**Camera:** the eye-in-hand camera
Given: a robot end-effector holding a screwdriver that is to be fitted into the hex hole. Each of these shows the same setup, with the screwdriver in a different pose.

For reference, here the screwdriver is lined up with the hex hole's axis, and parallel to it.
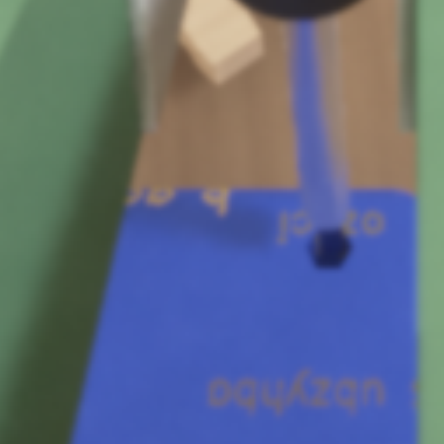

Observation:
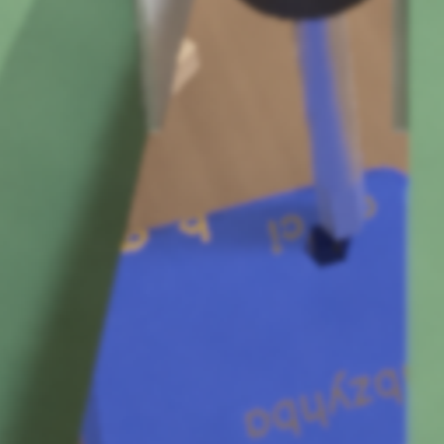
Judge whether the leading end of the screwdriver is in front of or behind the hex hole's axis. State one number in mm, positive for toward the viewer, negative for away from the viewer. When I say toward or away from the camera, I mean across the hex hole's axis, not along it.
-1.7

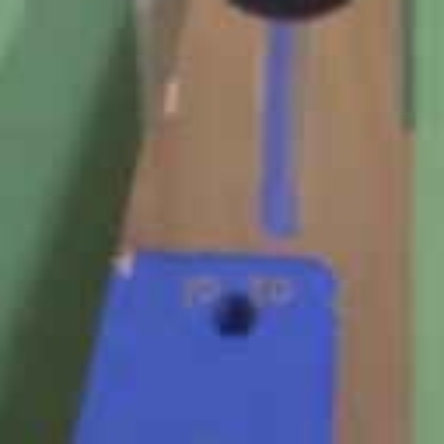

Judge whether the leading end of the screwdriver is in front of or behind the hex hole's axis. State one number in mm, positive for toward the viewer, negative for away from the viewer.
-4.8

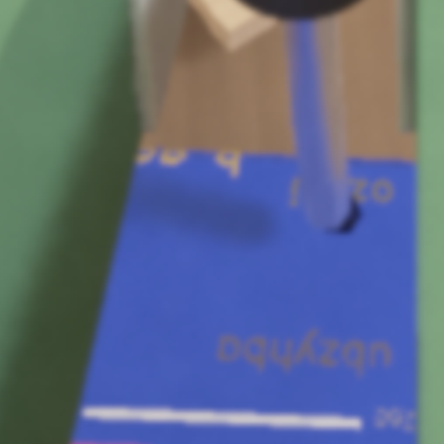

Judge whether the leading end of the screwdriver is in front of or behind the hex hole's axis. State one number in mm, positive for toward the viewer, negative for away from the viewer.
3.6

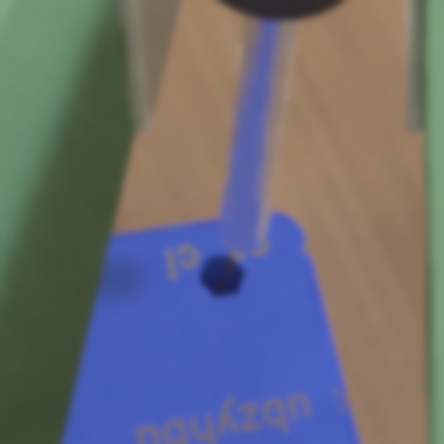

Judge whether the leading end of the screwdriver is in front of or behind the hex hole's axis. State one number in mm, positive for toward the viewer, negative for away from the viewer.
0.9

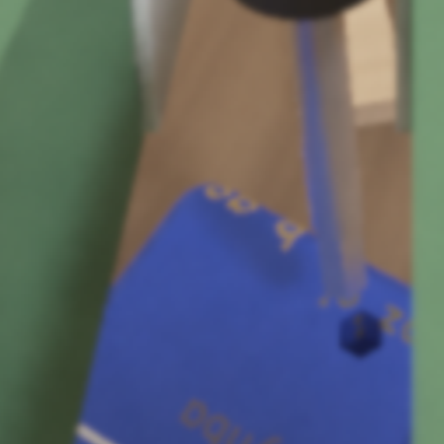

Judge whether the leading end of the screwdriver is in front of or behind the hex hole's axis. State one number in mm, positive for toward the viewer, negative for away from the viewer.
-0.8

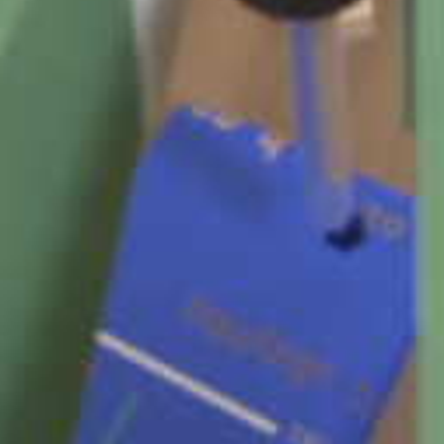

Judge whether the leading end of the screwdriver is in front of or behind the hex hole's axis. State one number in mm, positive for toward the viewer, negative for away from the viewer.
3.6

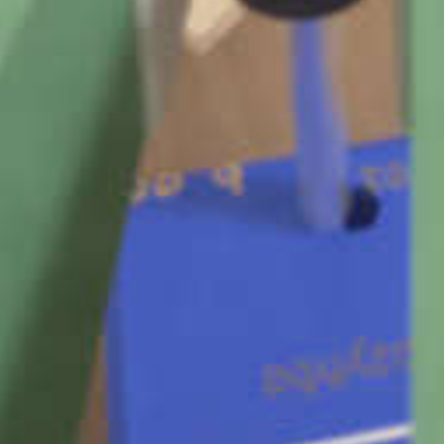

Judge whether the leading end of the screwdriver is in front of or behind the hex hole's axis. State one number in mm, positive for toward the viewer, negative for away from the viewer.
0.2
